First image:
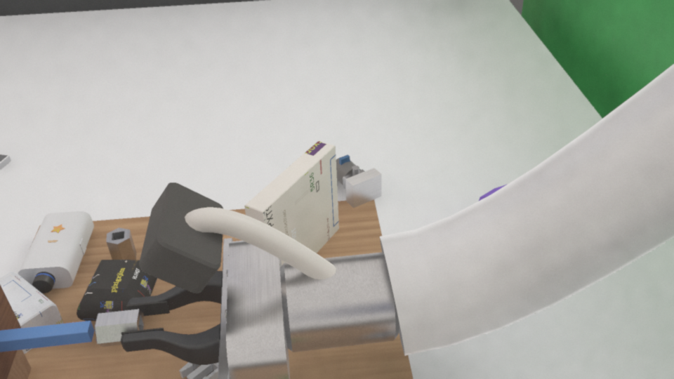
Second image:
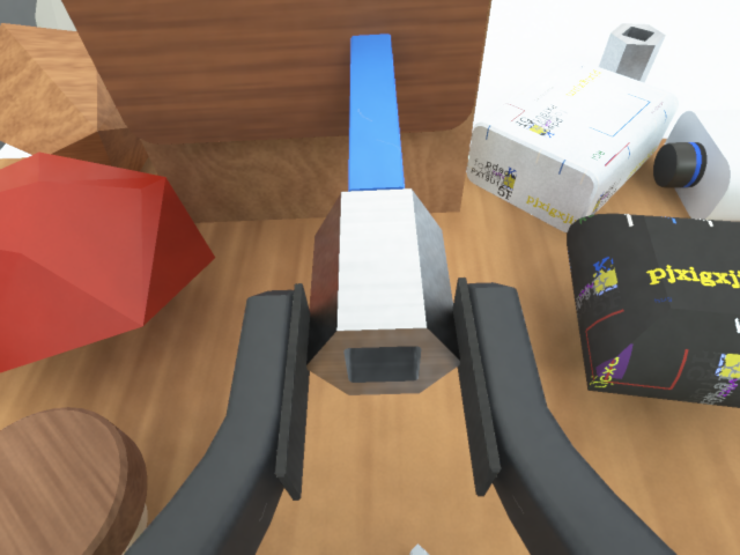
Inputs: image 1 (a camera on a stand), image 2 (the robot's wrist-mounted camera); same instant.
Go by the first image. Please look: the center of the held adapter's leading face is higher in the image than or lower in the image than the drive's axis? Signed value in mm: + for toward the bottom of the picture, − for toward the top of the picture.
0.0
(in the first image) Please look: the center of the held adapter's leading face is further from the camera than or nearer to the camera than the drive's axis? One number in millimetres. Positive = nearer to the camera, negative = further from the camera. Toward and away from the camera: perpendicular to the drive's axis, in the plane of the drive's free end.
0.0
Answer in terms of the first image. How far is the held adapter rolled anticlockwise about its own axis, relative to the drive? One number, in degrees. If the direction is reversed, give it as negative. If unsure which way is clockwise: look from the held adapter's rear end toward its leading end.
0
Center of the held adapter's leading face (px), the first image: [100, 330]
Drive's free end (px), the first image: [91, 331]
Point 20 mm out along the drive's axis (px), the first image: [124, 327]
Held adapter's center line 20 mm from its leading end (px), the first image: [133, 326]
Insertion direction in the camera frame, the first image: [-0.99, 0.10, -0.07]
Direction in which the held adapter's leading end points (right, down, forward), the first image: [-0.99, 0.10, -0.07]
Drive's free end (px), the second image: [377, 209]
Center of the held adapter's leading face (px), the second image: [378, 231]
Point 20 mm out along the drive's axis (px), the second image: [380, 302]
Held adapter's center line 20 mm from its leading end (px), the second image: [381, 334]
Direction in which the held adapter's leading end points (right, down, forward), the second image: [-0.01, -0.79, 0.61]
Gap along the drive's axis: 5.4 mm
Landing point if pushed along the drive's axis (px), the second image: [377, 209]
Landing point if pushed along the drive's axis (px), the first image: [91, 331]
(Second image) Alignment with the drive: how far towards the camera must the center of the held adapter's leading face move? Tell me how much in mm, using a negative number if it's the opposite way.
0.0
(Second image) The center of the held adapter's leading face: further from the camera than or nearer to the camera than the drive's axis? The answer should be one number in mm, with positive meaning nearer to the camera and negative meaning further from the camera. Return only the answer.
0.0
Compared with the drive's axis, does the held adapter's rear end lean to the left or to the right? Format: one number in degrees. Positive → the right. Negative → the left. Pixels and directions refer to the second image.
0
